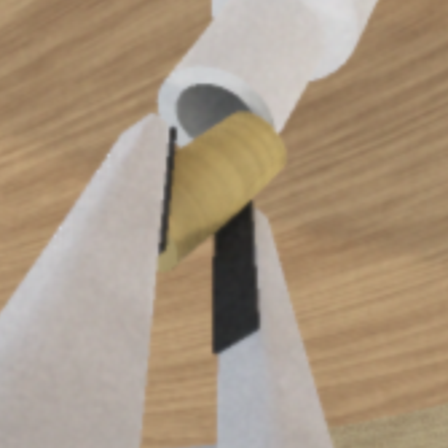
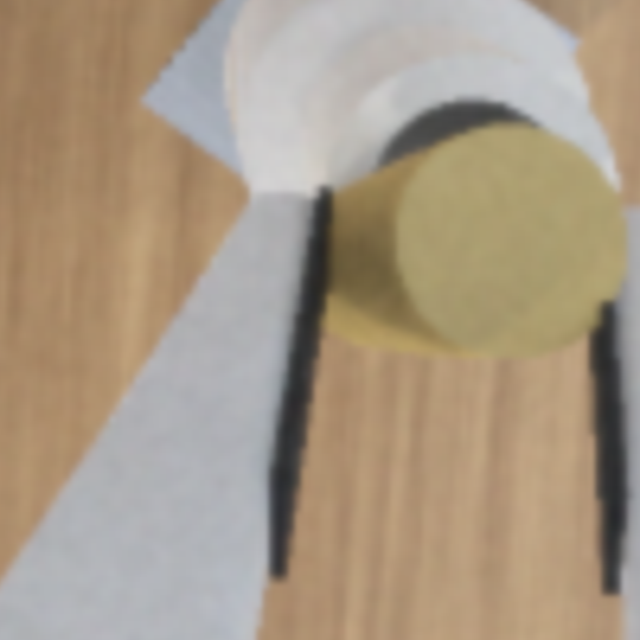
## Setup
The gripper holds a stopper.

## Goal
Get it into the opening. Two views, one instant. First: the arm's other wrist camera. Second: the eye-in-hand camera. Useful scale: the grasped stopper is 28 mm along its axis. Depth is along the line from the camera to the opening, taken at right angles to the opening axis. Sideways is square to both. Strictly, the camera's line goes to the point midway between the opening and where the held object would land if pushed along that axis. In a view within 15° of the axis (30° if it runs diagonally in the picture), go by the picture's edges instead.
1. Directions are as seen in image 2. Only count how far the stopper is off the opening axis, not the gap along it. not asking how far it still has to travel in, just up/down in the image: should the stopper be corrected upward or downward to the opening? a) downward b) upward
b
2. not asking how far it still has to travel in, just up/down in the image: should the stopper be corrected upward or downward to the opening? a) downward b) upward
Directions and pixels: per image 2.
b
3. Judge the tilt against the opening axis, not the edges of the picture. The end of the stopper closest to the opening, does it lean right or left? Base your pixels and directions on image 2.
It leans left.
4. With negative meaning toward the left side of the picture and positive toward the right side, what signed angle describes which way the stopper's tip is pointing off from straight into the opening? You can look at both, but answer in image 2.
-11.4°
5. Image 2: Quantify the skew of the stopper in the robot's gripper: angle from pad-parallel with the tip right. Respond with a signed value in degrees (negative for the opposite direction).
-18.3
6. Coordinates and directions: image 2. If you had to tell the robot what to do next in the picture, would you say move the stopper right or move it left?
I'd say move it right.
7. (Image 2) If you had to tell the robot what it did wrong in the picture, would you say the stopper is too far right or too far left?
I'd say it's too far left.
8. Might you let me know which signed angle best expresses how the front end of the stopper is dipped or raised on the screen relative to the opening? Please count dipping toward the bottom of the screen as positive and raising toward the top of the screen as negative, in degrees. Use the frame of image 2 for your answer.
+12.8°
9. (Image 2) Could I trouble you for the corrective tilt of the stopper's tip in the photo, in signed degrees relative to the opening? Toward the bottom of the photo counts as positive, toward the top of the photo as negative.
-12.8°
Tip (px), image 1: (255, 143)
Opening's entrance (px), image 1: (214, 118)
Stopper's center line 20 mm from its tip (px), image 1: (173, 206)
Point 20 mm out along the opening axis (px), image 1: (164, 190)
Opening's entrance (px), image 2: (471, 195)
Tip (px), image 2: (380, 263)
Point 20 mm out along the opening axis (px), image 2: (513, 241)
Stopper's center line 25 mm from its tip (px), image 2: (500, 244)
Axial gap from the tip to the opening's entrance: 2.0 mm
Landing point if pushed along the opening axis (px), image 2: (378, 258)
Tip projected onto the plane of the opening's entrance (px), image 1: (259, 136)
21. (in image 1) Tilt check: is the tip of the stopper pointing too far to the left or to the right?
right
